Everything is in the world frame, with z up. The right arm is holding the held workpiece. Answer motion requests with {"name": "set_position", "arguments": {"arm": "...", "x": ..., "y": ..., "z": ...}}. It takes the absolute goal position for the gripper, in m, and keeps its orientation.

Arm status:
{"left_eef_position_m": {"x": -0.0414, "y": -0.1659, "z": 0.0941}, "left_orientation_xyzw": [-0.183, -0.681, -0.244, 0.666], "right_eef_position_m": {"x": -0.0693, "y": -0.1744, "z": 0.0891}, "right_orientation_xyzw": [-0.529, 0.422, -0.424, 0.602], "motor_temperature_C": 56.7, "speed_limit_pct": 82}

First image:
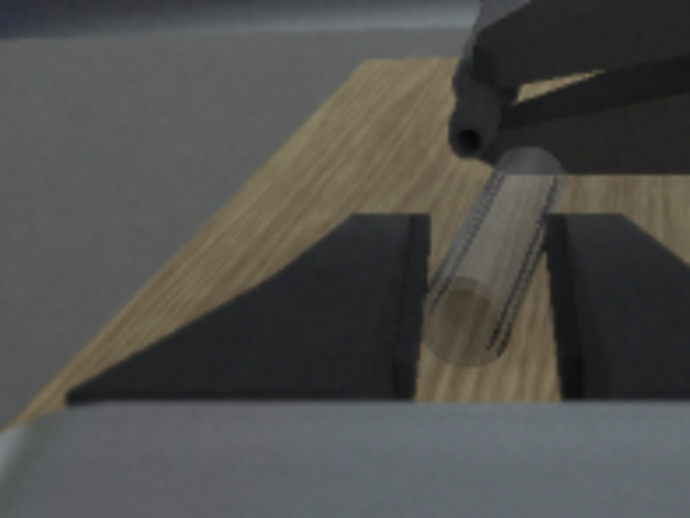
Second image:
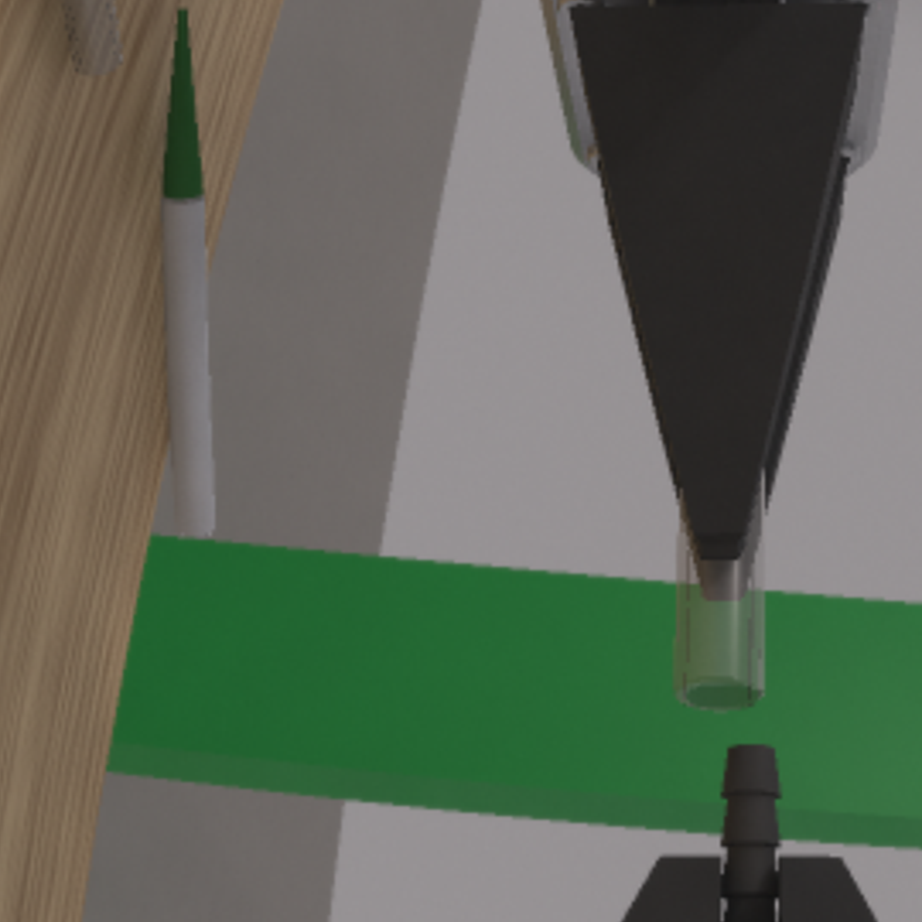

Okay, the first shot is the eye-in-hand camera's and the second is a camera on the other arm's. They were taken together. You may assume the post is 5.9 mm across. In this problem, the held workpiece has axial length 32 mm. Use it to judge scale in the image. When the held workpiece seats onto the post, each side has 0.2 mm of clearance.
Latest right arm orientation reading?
[-0.529, 0.422, -0.424, 0.602]
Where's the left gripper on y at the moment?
-0.1659 m
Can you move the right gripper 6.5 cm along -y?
{"name": "set_position", "arguments": {"arm": "right", "x": -0.0693, "y": -0.2394, "z": 0.0891}}
